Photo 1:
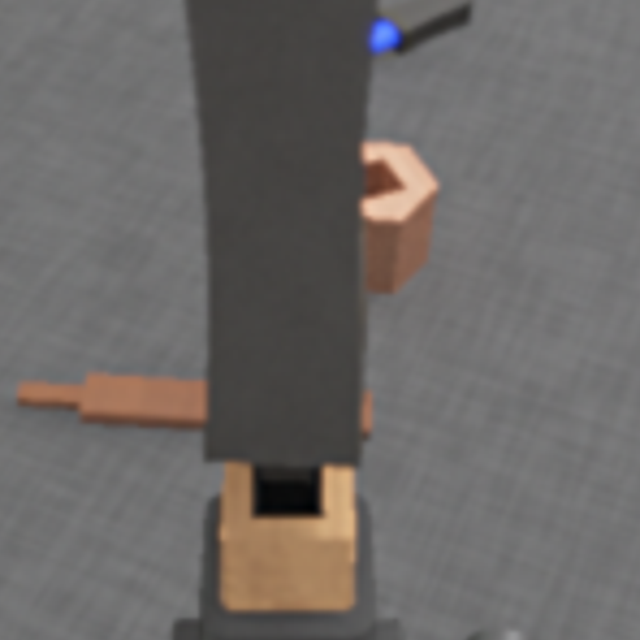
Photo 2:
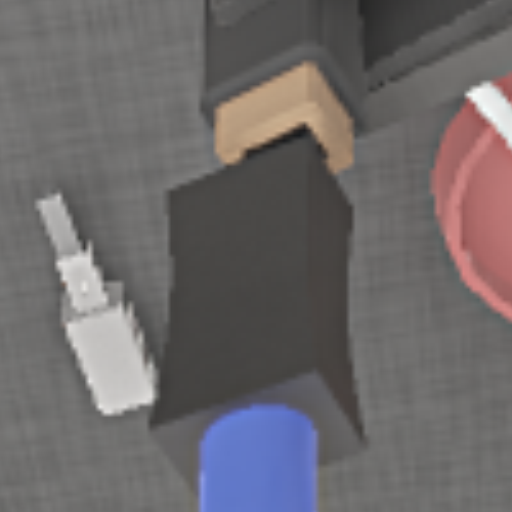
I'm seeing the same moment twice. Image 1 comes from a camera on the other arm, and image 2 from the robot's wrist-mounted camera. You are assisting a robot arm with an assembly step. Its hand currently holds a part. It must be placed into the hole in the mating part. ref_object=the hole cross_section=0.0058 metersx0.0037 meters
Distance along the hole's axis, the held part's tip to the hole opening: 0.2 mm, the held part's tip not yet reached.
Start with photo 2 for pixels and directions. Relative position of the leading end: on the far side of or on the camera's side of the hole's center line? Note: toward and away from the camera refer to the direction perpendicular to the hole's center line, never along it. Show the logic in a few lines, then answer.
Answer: Photo 2: leading end at (260, 166), hole at (284, 155)
Photo 1: leading end at (289, 452), hole at (287, 480)
Let g be the gap along the axis, d the offset away from photo 2's camera, and s the offset to the right in photo 2
s ≈ -2.1 mm
In photo 2 it looks 0.9 mm out along the axis: 0.58 g + 0.81 d + 0.01 s = 0.9
In photo 1 it looks 0.1 mm across the axis (right is positive): -0.87 d - 0.49 s = 0.1
Solving: g = 0.1 mm, d = 1.1 mm
Answer: Far side
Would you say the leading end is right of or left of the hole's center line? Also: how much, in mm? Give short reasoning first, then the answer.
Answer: Leading end at (260, 166), hole at (284, 155)
Gap along the axis ≈ 0.2 mm
Pushed straight in, it lands at (260, 165)
Its miss has a component of 24.5 px left
Scale that way ≈ 11.88 px/mm
Offset = 24.5 / 11.88 = 2.1 mm
Answer: Left, 2.1 mm
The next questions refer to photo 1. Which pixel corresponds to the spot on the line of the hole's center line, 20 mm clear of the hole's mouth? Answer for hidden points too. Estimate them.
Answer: (288, 186)
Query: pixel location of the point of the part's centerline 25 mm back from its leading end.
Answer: (290, 70)
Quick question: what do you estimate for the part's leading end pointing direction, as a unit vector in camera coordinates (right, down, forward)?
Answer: [0.00, 0.82, 0.58]
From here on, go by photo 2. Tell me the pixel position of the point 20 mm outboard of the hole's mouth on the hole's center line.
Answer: (288, 311)
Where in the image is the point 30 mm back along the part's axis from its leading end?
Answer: (258, 417)
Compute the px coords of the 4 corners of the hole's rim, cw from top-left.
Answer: (243, 154), (304, 125), (326, 156), (265, 184)
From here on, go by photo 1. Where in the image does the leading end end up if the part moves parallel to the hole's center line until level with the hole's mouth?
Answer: (289, 454)
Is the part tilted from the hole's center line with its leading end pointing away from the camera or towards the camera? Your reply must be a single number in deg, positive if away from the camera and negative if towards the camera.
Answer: -1
